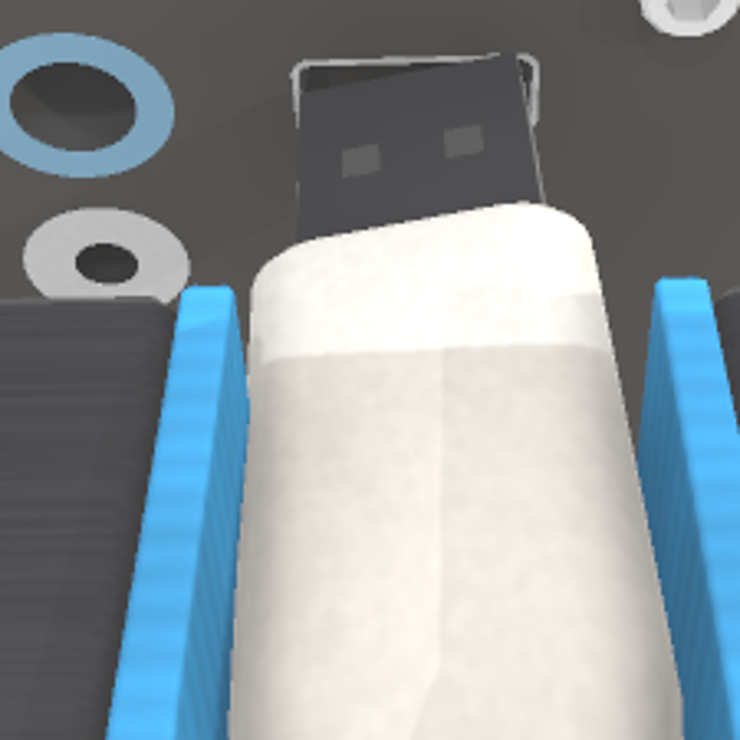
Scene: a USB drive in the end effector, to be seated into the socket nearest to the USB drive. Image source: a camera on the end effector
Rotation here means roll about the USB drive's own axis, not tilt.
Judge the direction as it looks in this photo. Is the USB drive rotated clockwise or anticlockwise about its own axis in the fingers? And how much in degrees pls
10° anticlockwise
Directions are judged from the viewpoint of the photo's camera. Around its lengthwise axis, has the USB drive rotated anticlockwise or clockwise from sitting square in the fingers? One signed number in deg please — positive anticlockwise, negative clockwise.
10
